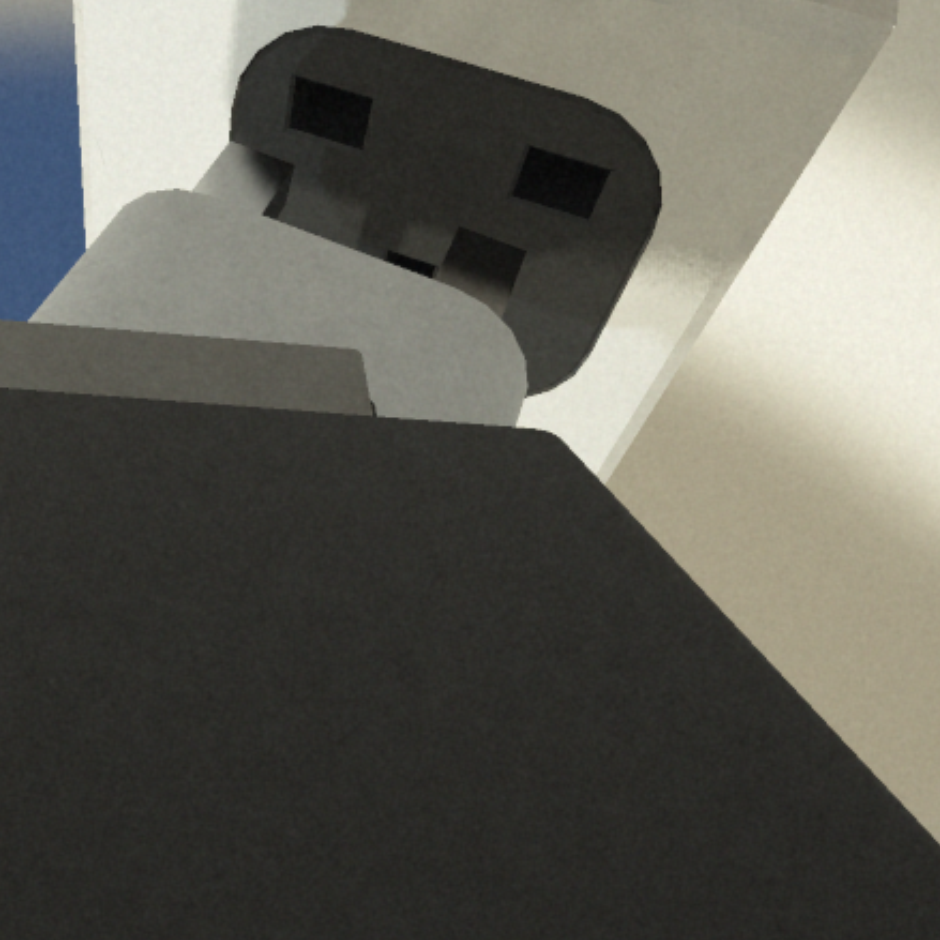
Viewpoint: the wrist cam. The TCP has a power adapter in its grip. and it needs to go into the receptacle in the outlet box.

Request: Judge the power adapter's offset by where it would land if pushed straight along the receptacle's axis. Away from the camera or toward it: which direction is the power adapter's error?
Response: Away from the camera.

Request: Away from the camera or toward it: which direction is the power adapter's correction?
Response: Toward the camera.

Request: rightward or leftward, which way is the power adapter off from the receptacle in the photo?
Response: leftward

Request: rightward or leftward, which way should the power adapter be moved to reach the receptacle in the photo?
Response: rightward

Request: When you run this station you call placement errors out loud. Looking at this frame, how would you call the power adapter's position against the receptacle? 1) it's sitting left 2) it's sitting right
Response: 1

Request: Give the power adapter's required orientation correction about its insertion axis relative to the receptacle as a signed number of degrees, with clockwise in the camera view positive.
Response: -2.6°

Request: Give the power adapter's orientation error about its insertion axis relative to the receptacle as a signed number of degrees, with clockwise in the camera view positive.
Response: 2.6°

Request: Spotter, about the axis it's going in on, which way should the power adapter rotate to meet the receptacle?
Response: Counterclockwise

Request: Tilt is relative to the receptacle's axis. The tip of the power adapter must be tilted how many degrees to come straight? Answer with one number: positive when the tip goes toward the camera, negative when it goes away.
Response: +6.2°

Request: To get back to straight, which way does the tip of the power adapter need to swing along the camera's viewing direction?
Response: Toward the camera

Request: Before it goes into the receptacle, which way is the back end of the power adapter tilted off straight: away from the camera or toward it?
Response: The back end is tilted 6.2° toward the camera.
